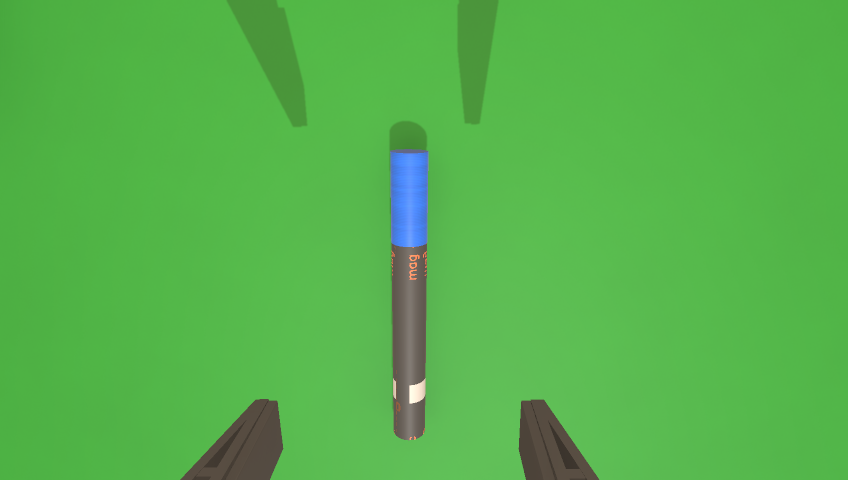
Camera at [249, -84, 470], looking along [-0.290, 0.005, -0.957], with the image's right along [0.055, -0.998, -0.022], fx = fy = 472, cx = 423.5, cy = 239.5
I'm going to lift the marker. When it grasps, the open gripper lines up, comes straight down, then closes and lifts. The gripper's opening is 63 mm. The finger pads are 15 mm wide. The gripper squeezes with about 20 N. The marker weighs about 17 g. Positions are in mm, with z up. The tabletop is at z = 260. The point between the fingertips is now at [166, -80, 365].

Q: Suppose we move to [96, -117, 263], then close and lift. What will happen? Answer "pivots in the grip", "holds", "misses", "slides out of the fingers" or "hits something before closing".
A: hits something before closing
